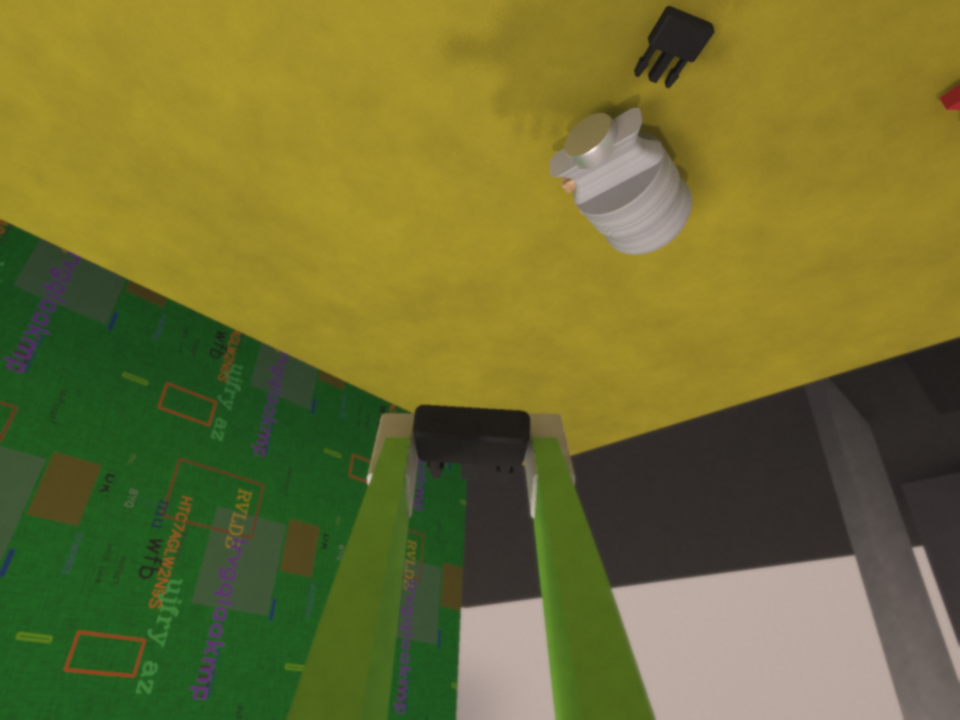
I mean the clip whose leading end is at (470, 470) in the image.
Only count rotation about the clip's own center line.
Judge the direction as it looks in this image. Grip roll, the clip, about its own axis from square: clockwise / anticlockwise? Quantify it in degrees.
clockwise, 4°
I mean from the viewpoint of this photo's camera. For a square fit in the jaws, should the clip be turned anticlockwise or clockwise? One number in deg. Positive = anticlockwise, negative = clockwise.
+4
